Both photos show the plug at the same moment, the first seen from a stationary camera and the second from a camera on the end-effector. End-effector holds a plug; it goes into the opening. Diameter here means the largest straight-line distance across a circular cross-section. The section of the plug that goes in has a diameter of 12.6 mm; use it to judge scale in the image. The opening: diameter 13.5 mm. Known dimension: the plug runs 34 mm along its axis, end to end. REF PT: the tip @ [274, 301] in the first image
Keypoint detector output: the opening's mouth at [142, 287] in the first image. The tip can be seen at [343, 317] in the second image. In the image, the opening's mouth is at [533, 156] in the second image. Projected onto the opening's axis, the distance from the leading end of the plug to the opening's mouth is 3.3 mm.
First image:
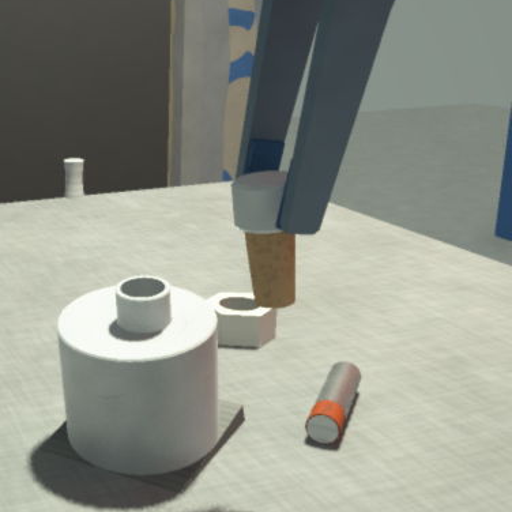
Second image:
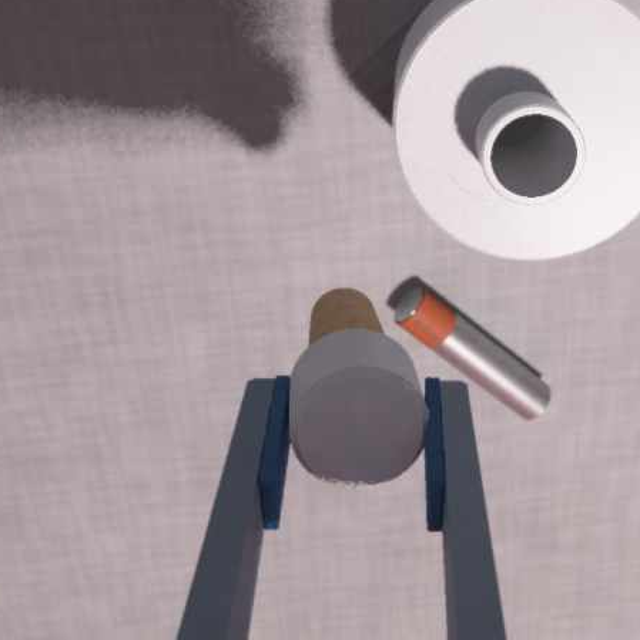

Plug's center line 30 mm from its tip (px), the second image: [358, 415]
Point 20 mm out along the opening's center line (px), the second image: [555, 194]
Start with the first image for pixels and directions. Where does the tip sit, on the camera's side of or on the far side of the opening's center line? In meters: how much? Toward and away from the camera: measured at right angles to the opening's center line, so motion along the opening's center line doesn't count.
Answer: Camera's side, 0.0162 m
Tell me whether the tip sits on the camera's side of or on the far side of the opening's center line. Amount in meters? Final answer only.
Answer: Camera's side, 0.0162 m
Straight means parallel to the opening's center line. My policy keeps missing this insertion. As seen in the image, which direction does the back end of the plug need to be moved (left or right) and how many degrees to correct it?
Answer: Right, 4 degrees
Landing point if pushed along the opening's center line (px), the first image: [274, 312]
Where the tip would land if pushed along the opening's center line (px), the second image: [344, 309]
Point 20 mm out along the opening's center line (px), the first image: [138, 225]
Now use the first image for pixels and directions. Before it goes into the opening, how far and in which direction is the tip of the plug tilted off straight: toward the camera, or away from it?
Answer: 7° toward the camera
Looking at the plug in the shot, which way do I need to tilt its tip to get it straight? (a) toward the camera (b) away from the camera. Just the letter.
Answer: b
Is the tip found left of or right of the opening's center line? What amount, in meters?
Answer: Right, 0.0364 m
